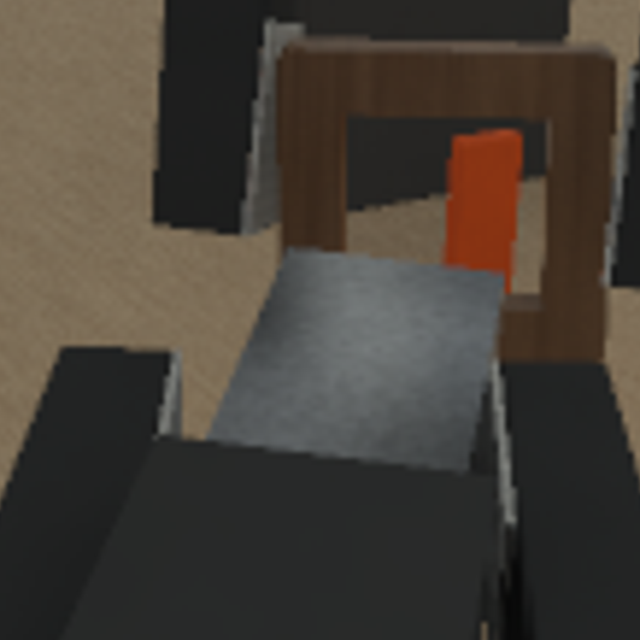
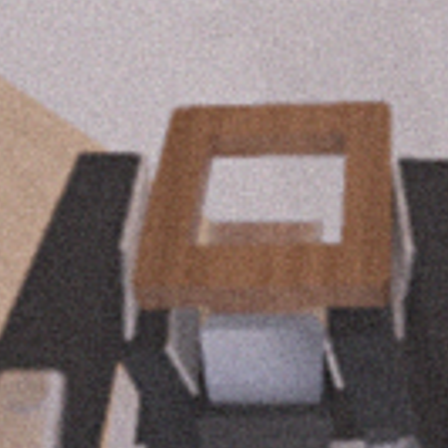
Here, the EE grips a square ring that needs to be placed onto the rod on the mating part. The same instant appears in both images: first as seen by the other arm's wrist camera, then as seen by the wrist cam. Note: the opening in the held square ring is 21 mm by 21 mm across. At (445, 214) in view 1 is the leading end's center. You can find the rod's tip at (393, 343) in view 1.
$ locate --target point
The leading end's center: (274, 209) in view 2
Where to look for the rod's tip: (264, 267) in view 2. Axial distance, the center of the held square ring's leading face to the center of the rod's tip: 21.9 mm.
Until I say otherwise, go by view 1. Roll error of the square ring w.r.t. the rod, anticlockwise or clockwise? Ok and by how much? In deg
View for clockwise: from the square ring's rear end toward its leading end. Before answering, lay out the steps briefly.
Across its leading end, its midline runs from (277, 211) to (611, 217)
Matched to the rod, that would run from (277, 202) to (611, 227)
So it's rolled about 3° clockwise
Answer: 3 degrees clockwise
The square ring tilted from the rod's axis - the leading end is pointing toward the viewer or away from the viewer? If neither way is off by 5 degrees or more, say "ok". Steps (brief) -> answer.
Leading end at (445, 214)
10 mm back along its center line: (446, 186)
If it were straight, that would be at (456, 171)
The difference has a component of 16.0 px away from the viewer
At about 8.05 px/mm, that's 16.0 / 8.05 = 2.0 mm
Its rear end leans asin(2.0 / 10) = 12° that way, so its leading end points toward the viewer
Answer: Toward
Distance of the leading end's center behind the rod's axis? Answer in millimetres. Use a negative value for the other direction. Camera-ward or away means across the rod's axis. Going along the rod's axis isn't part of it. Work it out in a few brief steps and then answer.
View 1: leading end at (445, 214), rod at (393, 343)
View 2: leading end at (274, 209), rod at (264, 267)
Let g be the gap along the axis, d the offset away from view 1's camera, and s the offset to the right in view 1
s ≈ 1.4 mm
In view 1 it looks 14.2 mm out along the axis: 0.56 g - 0.83 d + 0.01 s = 14.2
In view 2 it looks 8.2 mm out along the axis: 0.46 g + 0.88 d + 0.11 s = 8.2
Solving: g = 21.9 mm, d = -2.3 mm
Answer: -2.3
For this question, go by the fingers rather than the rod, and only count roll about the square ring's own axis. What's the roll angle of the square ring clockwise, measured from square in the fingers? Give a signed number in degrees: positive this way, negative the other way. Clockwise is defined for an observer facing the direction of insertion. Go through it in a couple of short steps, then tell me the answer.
Across its leading end, its midline runs from (277, 211) to (611, 217)
Square in the fingers, that would run from (277, 199) to (610, 229)
So it's rolled about 4° clockwise
Answer: 4
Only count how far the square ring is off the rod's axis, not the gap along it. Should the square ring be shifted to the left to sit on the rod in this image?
Yes
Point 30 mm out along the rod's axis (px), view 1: (436, 194)
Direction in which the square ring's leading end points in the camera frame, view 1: [0.02, 0.26, -0.96]
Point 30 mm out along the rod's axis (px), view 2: (261, 166)
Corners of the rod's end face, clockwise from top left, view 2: (216, 222), (314, 222), (315, 314), (210, 315)
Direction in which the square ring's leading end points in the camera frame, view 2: [0.06, 0.79, 0.61]
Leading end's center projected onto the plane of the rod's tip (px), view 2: (275, 279)
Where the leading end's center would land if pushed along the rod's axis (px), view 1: (414, 326)
